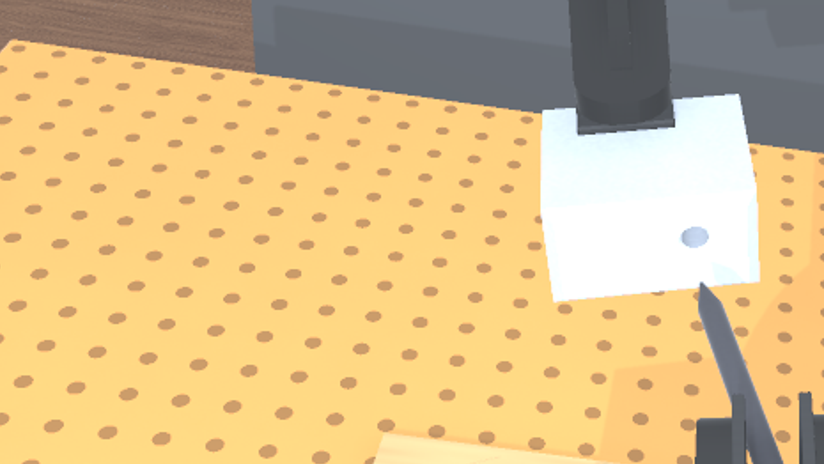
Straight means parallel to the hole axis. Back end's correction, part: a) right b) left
b
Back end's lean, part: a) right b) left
a
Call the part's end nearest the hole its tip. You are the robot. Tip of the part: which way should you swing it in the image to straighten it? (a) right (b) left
a
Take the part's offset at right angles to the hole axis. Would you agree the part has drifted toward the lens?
Yes
